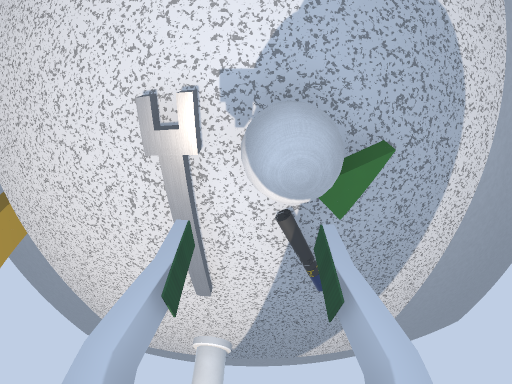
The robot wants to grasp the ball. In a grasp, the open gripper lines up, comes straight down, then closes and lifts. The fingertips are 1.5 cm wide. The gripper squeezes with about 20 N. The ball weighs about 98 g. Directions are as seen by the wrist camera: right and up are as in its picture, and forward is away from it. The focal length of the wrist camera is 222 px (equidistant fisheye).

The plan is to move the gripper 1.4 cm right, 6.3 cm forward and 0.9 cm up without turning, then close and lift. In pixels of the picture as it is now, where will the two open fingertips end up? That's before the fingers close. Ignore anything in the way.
(238, 203) and (312, 205)

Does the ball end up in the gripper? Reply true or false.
false

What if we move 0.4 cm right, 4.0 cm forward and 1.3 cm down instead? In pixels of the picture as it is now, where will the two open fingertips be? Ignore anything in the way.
(218, 243) and (304, 245)

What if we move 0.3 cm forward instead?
(194, 232) and (315, 236)
